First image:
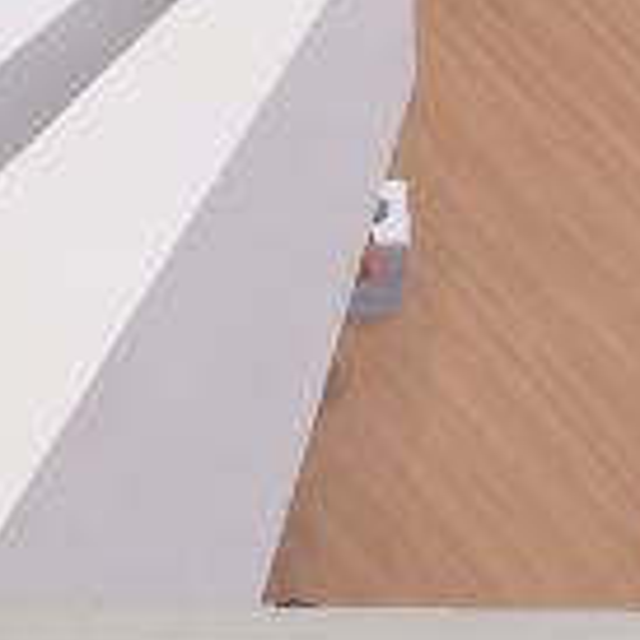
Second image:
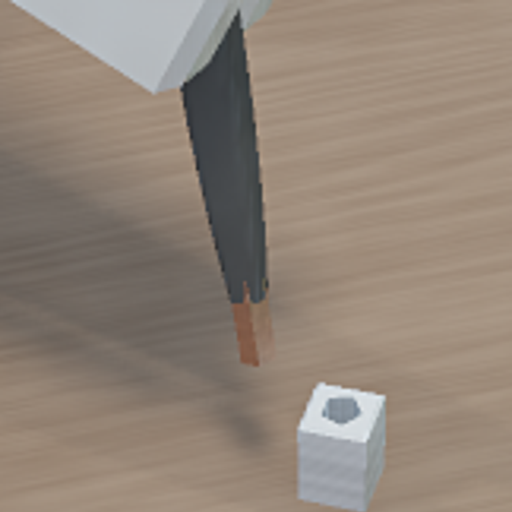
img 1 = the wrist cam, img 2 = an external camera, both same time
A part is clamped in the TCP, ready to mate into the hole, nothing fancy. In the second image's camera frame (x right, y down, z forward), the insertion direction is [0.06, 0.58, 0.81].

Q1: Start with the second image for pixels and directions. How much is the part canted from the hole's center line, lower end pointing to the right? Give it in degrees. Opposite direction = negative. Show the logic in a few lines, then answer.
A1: Lower end at (259, 358)
30 mm back along its center line: (212, 70)
If it were straight, that would be at (253, 115)
The difference has a component of 41.3 px to the left
At about 10.84 px/mm, that's 41.3 / 10.84 = 3.8 mm
Its back end leans asin(3.8 / 30) = 7° that way, so its lower end points to the right
Answer: 7
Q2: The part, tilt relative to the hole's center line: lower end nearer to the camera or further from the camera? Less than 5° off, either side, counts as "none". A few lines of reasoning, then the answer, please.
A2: Lower end at (259, 358)
30 mm back along its center line: (212, 70)
If it were straight, that would be at (253, 115)
The difference has a component of 59.3 px further from the camera
At about 7.14 px/mm, that's 59.3 / 7.14 = 8.3 mm
Its back end leans asin(8.3 / 30) = 16° that way, so its lower end points nearer to the camera
Answer: nearer
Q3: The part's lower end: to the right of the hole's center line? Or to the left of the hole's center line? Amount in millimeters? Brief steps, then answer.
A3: Lower end at (259, 358), hole at (341, 410)
Gap along the axis ≈ 3.5 mm
Pushed straight in, it lands at (260, 385)
Its miss has a component of 81.3 px to the left
Scale that way ≈ 10.22 px/mm
Offset = 81.3 / 10.22 = 8.0 mm
Answer: 8.0 mm left
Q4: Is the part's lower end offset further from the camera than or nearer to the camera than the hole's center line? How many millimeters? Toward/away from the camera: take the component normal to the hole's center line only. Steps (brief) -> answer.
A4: The second image: lower end at (259, 358), hole at (341, 410)
The first image: lower end at (359, 264), hole at (367, 209)
Let g be the gap along the axis, d the offset away from the second image's camera, and s the offset to the right in the second image
s ≈ -8.0 mm
In the second image it looks 5.0 mm out along the axis: 0.72 g + 0.69 d + 0.01 s = 5.0
In the first image it looks -4.4 mm out along the axis: 0.65 g - 0.3 d + 0.7 s = -4.4
Solving: g = 3.5 mm, d = 3.7 mm
Answer: 3.7 mm further
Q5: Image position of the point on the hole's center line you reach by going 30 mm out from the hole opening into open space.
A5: (341, 170)
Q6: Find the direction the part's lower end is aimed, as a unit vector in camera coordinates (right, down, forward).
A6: [0.18, 0.78, 0.60]
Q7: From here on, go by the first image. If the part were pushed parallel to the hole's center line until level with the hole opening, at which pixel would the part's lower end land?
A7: (356, 292)
